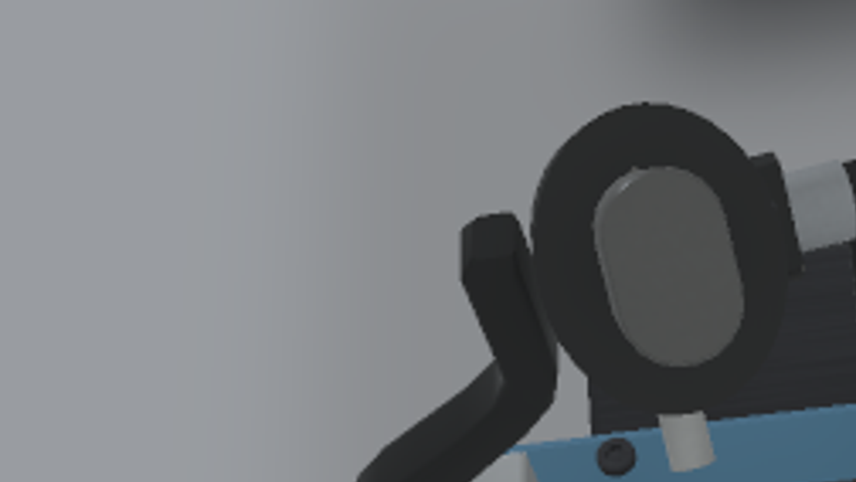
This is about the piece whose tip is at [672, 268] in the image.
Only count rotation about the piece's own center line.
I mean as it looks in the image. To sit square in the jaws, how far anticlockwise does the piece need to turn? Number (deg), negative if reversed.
-6
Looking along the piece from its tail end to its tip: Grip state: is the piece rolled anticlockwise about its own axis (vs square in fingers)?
No
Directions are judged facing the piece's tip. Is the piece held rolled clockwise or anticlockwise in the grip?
Anticlockwise
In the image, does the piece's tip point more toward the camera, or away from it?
Toward
